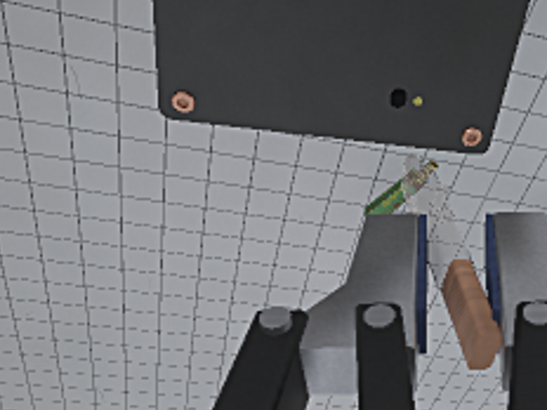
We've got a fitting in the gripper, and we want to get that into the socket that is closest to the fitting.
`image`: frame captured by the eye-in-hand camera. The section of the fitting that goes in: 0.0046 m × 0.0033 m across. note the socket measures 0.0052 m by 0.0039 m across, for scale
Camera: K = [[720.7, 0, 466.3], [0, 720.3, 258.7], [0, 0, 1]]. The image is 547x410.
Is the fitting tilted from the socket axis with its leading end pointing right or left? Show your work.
Leading end at [410, 161]
50 mm back along its center line: [476, 330]
If it were straight, that would be at [437, 334]
The difference has a component of 39.9 px right
At about 6.26 px/mm, that's 39.9 / 6.26 = 6.4 mm
Its back end leans asin(6.4 / 50) = 7° that way, so its leading end points left
Answer: left
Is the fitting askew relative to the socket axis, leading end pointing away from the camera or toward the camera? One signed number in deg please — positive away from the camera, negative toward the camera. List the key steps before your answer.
If it were straight, the fitting would be seen about 33° from end-on
It's seen about 35° from end-on
Its back end leans 35 - 33 = 2° away from the camera, so its leading end points toward the camera
Answer: -2
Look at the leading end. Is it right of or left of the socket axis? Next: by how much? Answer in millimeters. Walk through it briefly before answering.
Leading end at [410, 161], socket at [398, 98]
Gap along the axis ≈ 25.1 mm
Pushed straight in, it lands at [401, 102]
Its miss has a component of 3.0 px right
Scale that way ≈ 4.25 px/mm
Offset = 3.0 / 4.25 = 0.7 mm
Answer: 0.7 mm right
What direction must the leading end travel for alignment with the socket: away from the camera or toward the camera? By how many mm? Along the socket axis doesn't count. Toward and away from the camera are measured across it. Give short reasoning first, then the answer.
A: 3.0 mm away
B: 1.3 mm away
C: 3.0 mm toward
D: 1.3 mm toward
Leading end at [410, 161], socket at [398, 98]
Gap along the axis ≈ 25.1 mm
Pushed straight in, it lands at [401, 102]
Its miss has a component of 4.9 px away from the camera
Scale that way ≈ 3.82 px/mm
Offset = 4.9 / 3.82 = 1.3 mm
Answer: D
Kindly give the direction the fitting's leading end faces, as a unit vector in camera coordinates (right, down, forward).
[-0.27, -0.64, 0.72]
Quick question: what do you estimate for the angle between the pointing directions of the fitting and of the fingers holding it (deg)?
14
